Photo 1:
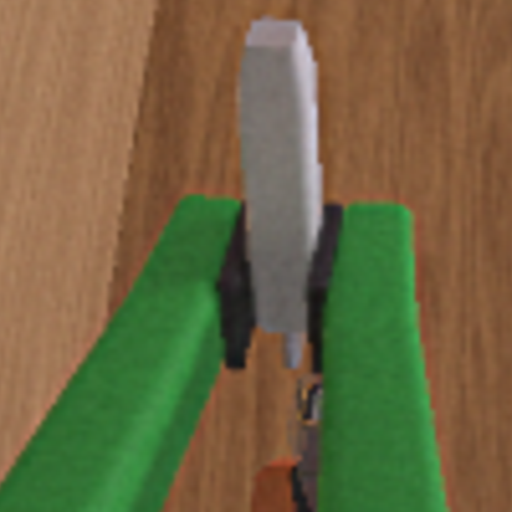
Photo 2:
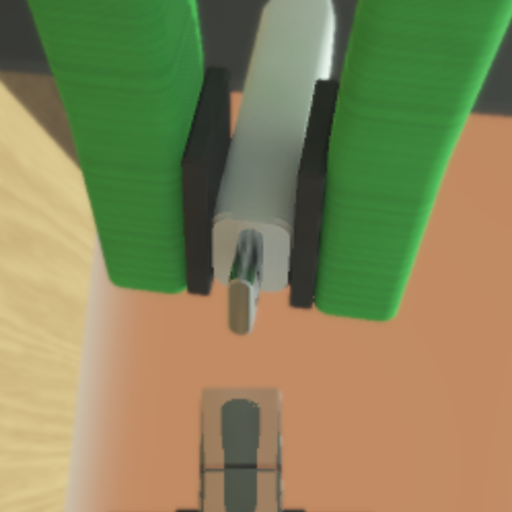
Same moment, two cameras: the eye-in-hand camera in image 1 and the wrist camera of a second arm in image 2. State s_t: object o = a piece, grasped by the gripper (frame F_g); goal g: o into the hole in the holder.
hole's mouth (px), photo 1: (315, 402)
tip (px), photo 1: (293, 350)
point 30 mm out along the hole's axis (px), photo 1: (267, 231)
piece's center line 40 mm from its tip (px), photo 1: (276, 88)
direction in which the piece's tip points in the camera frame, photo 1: [0.00, 0.88, 0.48]
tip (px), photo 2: (239, 309)
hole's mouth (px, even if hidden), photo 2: (240, 428)
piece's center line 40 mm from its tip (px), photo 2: (295, 49)
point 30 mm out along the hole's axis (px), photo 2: (240, 198)
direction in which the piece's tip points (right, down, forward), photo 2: [-0.16, 0.83, -0.54]
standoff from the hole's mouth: 12.1 mm
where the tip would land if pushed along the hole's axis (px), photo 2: (239, 411)
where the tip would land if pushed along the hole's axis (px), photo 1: (312, 415)
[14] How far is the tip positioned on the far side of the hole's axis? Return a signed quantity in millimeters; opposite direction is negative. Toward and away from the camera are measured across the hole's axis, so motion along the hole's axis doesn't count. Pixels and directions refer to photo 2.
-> -2.7
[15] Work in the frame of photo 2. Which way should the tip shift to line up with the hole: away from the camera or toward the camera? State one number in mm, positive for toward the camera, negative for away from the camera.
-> -2.7
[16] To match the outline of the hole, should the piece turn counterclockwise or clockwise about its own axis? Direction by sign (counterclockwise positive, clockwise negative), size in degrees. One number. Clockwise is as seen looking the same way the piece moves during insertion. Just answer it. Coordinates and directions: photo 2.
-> -1
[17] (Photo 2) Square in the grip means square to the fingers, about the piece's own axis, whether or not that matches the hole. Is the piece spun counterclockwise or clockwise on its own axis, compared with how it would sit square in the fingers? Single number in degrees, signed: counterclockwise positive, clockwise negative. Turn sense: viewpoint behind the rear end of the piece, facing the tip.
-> 0
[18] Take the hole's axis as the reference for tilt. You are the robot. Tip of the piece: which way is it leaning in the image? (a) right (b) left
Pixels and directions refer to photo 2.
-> b
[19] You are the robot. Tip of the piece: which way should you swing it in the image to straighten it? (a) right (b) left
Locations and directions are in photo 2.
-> a
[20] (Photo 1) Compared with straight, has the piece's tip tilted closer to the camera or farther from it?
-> Farther from the camera.
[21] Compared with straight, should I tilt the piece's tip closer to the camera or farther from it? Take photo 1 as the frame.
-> Closer to the camera.
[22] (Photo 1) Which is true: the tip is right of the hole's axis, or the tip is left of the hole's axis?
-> left
